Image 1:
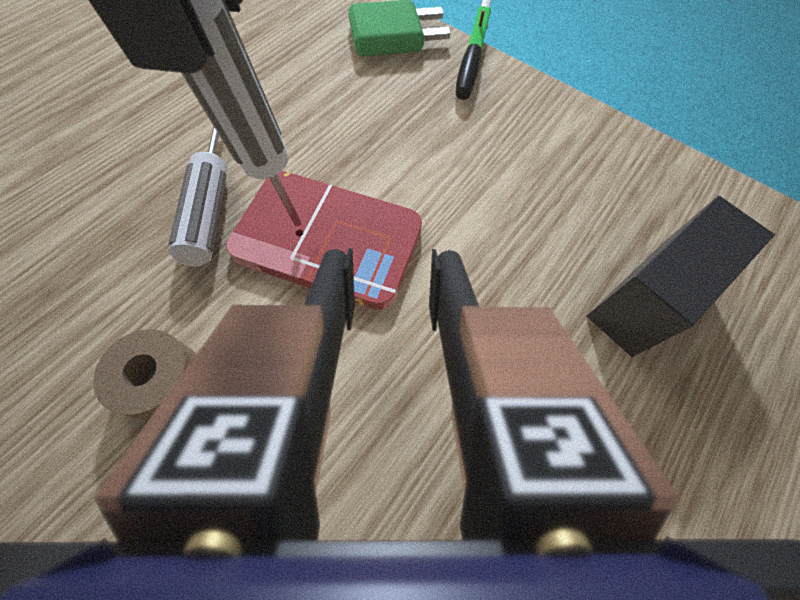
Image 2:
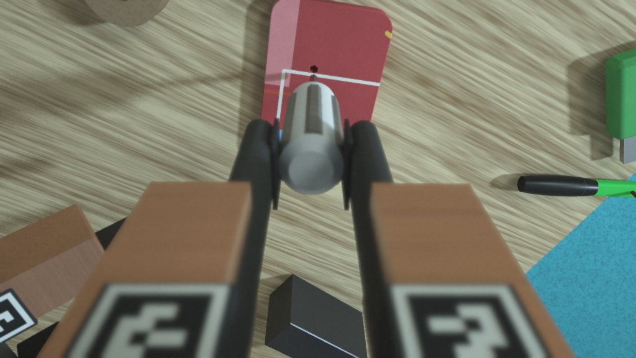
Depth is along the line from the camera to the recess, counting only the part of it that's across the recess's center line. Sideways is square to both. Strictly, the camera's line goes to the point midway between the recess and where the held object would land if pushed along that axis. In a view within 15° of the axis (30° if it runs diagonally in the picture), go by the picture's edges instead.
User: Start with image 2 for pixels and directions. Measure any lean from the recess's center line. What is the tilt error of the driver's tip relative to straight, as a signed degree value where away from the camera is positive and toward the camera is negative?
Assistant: +6°

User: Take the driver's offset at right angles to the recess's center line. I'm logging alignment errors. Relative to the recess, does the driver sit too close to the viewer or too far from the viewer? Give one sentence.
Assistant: It sits too far from the viewer.

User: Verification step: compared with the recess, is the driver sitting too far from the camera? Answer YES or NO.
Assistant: YES
